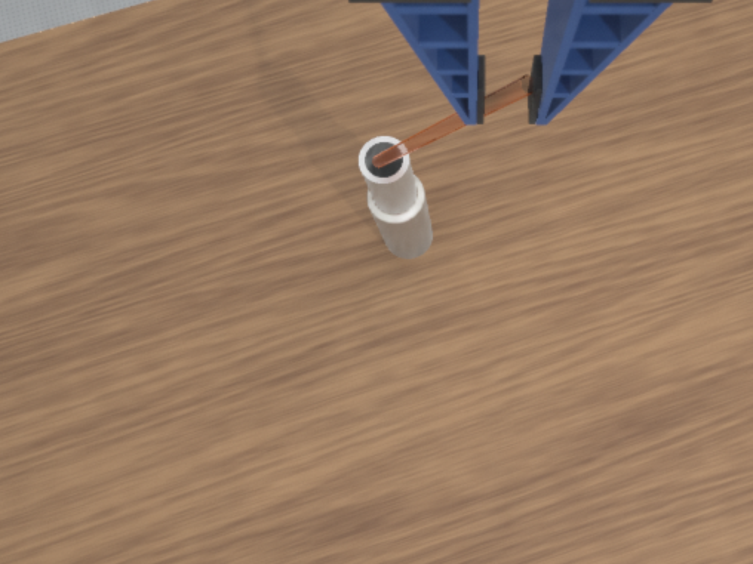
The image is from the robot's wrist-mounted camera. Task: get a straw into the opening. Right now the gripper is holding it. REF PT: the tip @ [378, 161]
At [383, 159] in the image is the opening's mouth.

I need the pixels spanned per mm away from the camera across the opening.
2.8
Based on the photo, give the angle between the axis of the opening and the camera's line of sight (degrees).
25 degrees
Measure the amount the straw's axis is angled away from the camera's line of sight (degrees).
25 degrees
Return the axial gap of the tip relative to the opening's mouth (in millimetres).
3.0 mm
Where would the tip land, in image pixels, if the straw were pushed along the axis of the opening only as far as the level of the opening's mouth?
[379, 165]
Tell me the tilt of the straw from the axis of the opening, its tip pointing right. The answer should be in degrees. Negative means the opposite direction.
-25
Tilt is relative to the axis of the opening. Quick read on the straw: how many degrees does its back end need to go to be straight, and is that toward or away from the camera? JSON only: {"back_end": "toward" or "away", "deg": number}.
{"back_end": "away", "deg": 21}
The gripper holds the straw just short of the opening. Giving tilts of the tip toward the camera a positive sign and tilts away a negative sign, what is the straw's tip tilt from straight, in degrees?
-21°
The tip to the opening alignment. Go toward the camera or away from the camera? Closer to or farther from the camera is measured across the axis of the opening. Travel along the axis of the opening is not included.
Away
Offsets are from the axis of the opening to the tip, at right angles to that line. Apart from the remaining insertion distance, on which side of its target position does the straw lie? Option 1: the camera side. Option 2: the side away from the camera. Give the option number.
1
